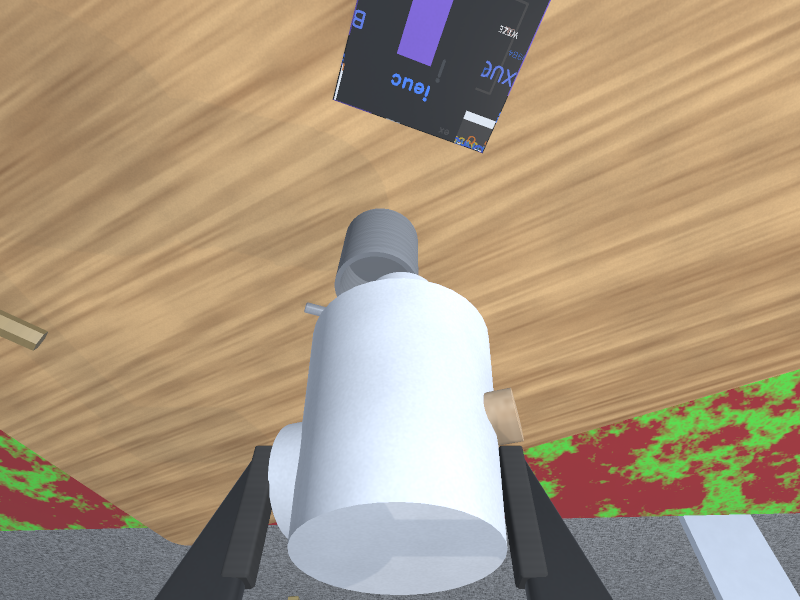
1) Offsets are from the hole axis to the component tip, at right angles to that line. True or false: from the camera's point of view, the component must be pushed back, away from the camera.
True
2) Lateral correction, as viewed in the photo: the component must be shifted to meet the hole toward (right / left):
Left
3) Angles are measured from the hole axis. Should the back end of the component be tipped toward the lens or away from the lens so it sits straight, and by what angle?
Toward the lens, 5°
